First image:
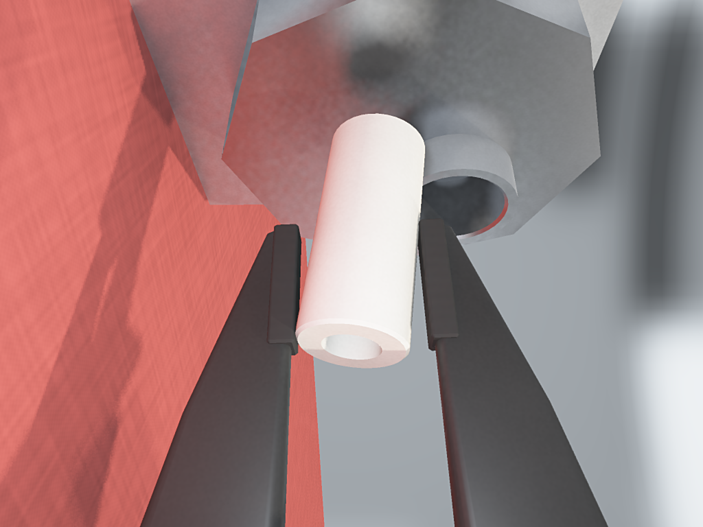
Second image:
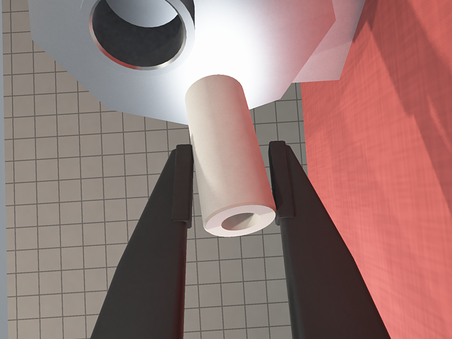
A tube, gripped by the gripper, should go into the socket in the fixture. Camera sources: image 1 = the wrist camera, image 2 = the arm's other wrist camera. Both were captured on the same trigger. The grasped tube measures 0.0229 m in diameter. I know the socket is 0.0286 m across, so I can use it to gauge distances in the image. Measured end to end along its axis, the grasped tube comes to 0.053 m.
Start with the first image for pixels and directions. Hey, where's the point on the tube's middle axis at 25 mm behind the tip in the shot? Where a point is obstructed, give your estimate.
x=367, y=231
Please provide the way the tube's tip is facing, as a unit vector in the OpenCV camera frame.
[0.13, -0.85, 0.51]
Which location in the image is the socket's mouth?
x=454, y=210
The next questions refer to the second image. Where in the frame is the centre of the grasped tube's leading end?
x=214, y=97
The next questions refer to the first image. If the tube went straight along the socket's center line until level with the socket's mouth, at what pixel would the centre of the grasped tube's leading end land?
x=378, y=141
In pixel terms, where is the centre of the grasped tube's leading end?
x=378, y=148
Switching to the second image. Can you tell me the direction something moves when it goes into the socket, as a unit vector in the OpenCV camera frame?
[-0.06, -0.85, 0.53]
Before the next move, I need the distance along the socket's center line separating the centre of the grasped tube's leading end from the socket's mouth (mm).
2.5
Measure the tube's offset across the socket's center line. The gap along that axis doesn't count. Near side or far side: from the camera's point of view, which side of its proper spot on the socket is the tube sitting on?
Far side
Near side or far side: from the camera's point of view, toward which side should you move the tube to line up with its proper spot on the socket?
Near side
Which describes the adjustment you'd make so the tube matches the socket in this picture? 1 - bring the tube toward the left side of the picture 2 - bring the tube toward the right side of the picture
1
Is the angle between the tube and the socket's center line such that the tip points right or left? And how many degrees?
6° left
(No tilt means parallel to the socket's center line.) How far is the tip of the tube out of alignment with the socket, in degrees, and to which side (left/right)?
6 degrees, left
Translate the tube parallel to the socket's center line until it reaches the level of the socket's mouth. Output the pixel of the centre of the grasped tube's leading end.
x=214, y=92
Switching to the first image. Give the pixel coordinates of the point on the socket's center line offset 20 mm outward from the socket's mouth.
x=460, y=269
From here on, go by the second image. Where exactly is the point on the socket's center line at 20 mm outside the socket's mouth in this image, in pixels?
x=134, y=77
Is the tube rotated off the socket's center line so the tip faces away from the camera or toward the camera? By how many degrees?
1° away
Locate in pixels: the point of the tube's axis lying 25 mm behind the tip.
x=225, y=149
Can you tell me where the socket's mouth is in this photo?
x=138, y=33
